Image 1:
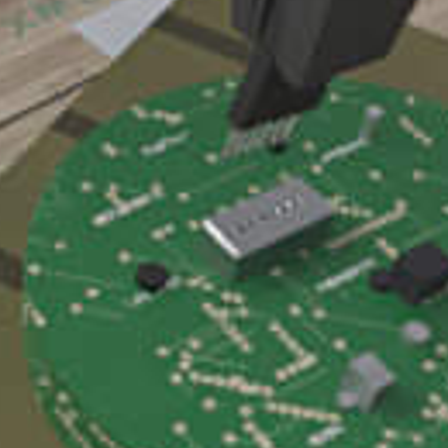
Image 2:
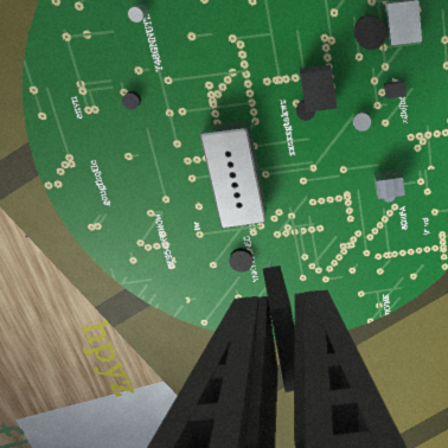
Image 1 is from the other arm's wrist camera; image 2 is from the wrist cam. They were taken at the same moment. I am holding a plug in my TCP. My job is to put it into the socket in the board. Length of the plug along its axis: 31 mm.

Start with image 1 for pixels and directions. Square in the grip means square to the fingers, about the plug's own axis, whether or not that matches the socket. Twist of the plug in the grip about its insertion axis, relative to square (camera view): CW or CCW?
CCW

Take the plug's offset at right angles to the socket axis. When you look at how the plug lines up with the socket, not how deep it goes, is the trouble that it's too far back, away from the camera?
No

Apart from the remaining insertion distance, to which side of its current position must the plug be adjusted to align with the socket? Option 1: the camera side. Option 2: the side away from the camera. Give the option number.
2

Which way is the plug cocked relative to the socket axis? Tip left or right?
Left

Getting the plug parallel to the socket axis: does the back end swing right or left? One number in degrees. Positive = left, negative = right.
+10
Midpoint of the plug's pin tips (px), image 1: (255, 148)
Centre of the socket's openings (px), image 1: (270, 214)
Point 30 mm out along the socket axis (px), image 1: (303, 86)
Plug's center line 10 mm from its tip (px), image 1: (277, 101)
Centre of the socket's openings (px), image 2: (233, 180)
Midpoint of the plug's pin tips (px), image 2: (275, 292)
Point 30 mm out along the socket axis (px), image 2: (222, 226)
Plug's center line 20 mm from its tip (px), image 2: (282, 327)
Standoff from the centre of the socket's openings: 30 mm
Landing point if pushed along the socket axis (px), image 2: (278, 239)
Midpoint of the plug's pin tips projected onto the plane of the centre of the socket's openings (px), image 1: (225, 274)

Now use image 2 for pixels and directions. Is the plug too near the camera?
No

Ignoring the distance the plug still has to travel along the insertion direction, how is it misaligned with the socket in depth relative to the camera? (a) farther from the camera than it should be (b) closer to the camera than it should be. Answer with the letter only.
a
